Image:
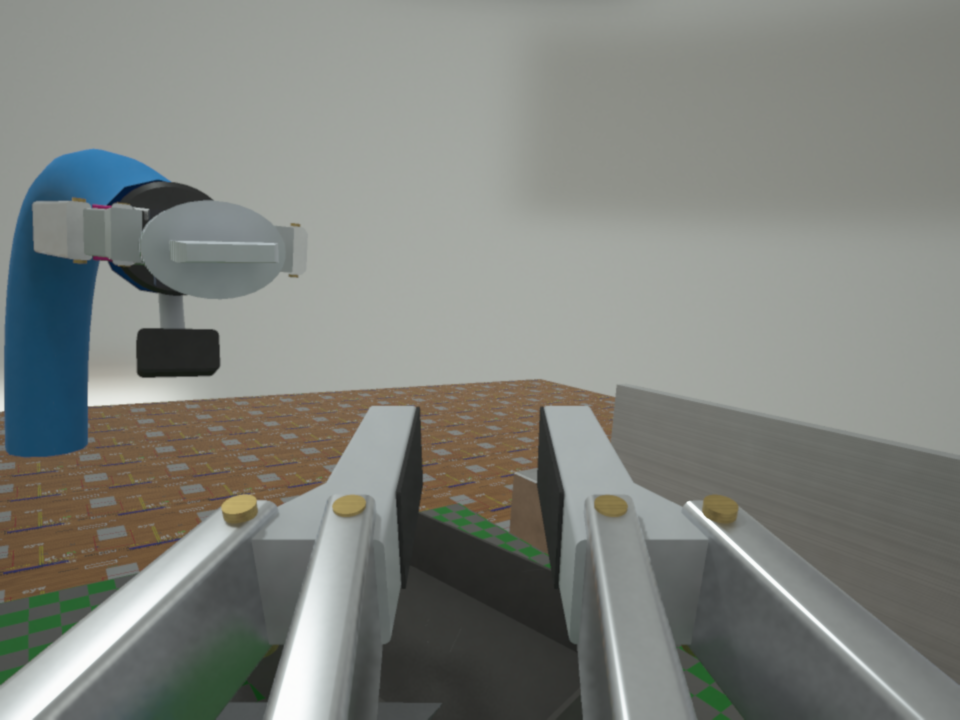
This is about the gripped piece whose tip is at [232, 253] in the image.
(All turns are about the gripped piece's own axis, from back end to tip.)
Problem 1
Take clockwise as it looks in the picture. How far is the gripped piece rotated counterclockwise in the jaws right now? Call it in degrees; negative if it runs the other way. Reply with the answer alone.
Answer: 4
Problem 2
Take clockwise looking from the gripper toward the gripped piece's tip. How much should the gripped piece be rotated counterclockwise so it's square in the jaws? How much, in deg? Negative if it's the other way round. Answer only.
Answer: 4
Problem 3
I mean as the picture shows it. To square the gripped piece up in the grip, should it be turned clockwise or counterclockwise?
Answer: Clockwise
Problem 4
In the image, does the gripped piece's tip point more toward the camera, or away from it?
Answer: Toward
